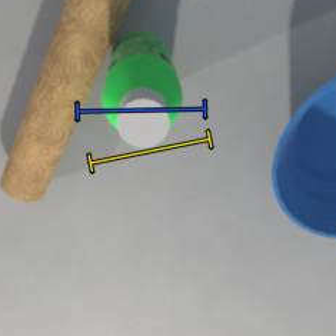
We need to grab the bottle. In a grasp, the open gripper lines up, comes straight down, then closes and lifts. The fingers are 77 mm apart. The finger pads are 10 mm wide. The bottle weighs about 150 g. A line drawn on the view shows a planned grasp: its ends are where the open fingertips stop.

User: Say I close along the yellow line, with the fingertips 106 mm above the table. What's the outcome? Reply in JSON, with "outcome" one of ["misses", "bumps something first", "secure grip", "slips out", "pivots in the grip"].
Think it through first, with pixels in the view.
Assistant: Open fingertips: (90, 163) and (209, 139)
Way in: clear.
Between the pads: nothing. They close 7 mm to the side of it.
Answer: {"outcome": "misses"}
